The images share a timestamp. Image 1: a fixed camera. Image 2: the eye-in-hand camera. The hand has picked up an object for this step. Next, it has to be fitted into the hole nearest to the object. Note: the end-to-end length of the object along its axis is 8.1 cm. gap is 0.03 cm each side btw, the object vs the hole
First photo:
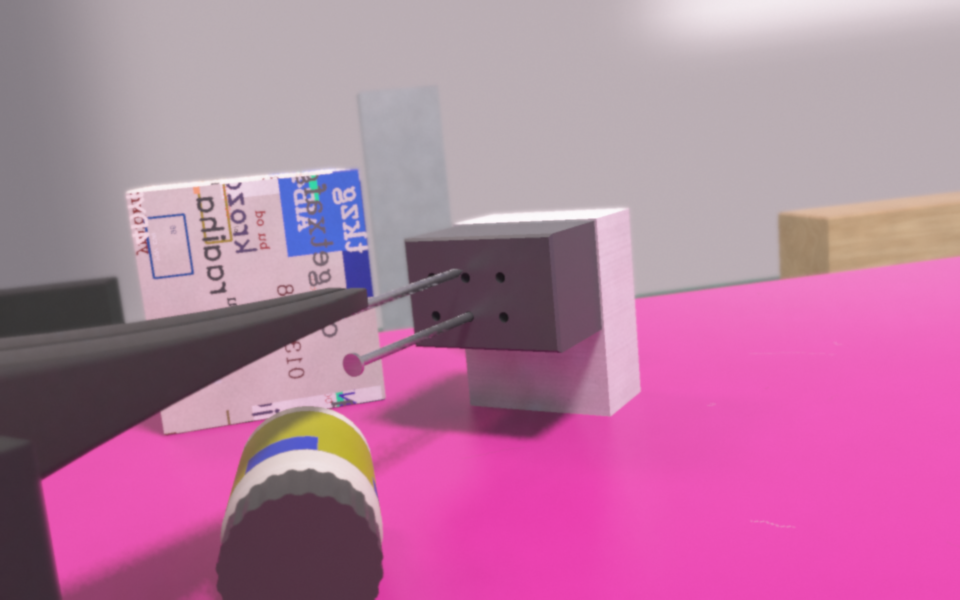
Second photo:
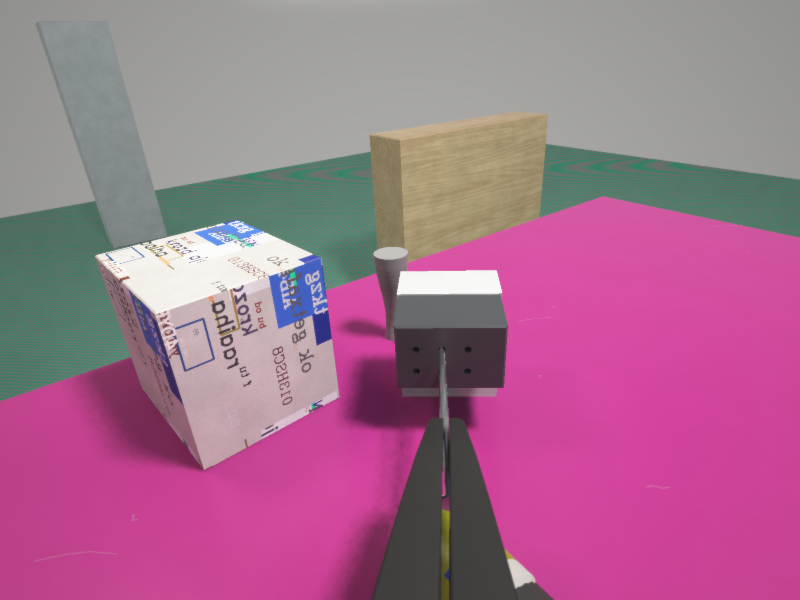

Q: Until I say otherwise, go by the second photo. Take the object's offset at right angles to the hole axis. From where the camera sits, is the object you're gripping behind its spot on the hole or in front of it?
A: In front

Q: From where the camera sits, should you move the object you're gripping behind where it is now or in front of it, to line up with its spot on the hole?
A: Behind
